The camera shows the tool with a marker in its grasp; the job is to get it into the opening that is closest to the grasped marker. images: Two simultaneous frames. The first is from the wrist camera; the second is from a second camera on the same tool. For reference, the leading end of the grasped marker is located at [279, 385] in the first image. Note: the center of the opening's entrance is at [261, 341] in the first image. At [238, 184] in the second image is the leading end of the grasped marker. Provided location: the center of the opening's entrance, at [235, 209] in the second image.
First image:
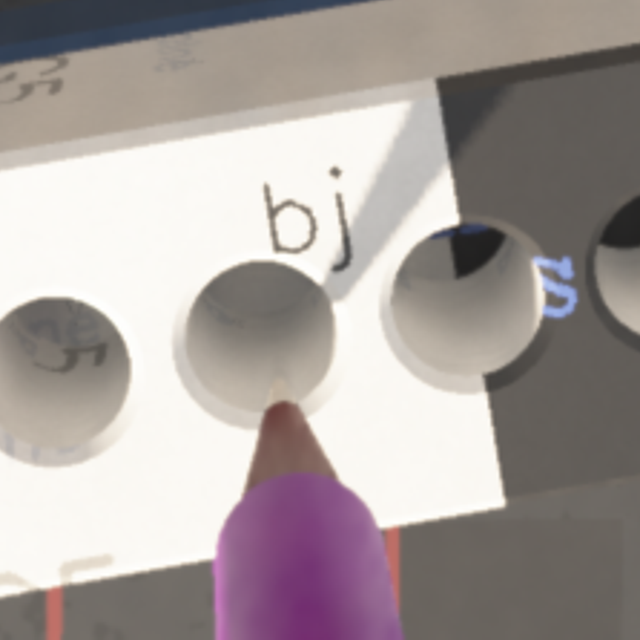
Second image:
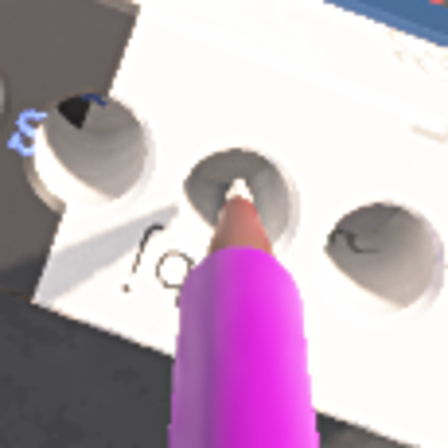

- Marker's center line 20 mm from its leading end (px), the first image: [290, 479]
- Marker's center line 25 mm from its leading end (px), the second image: [240, 272]
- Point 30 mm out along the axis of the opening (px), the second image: [243, 323]
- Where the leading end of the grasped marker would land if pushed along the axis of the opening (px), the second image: [238, 179]
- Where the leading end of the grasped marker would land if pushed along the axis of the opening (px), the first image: [278, 378]

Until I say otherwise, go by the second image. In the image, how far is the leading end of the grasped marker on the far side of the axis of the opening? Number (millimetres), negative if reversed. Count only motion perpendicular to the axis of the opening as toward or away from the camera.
-4

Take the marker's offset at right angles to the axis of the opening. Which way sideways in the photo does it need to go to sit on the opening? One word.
left

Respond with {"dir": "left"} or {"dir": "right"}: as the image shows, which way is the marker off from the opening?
{"dir": "right"}

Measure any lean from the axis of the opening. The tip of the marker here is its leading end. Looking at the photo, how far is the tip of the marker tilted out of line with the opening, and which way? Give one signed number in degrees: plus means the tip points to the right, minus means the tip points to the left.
2°

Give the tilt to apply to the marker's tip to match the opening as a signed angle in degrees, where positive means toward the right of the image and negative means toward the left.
-2°

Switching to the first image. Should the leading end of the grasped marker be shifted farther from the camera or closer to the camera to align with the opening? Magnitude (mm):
4 mm closer

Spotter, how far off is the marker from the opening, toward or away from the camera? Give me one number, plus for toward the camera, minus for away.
-4 mm
